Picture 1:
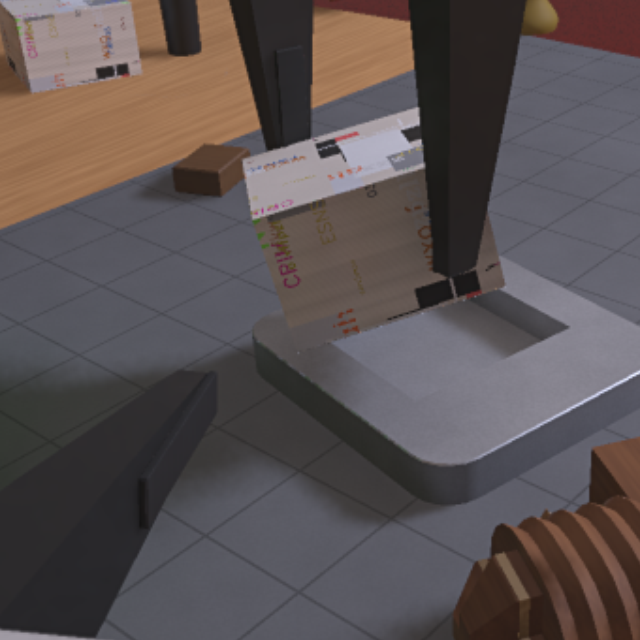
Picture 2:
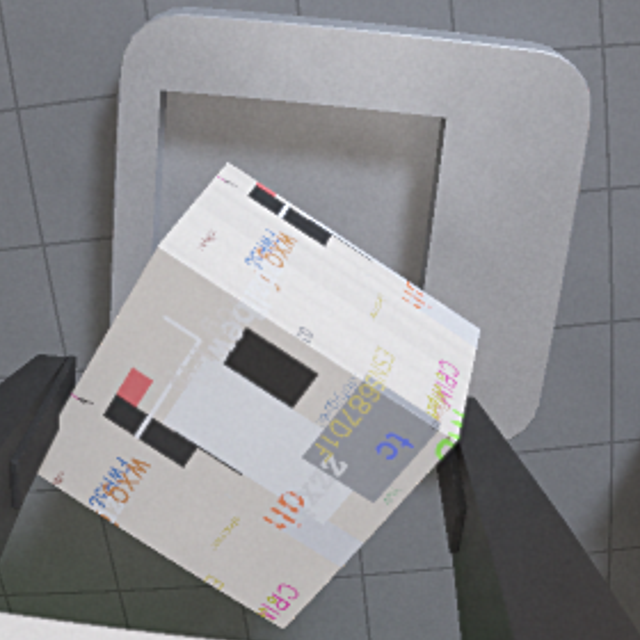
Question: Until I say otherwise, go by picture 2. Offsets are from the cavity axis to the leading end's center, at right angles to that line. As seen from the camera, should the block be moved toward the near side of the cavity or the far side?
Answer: near
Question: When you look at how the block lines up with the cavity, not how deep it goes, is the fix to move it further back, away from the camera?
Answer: No
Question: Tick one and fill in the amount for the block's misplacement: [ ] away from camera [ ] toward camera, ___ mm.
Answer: Away from camera, 14.3 mm
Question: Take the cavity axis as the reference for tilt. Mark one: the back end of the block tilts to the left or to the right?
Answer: left
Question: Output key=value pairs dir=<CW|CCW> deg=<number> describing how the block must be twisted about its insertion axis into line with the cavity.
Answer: dir=CCW deg=27
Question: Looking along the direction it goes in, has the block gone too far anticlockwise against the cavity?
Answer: No
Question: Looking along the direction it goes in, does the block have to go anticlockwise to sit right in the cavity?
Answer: Yes
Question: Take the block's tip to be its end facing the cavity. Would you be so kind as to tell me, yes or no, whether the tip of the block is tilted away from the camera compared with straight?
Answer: No
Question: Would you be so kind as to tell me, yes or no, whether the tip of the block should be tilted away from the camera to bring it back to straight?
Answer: Yes
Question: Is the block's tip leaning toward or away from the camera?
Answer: It's leaning toward the camera.
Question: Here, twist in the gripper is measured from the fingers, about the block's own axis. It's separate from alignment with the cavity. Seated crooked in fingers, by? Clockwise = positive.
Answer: +26°
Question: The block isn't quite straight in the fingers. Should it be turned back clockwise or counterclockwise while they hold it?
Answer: It should be turned back counterclockwise, 26 degrees.
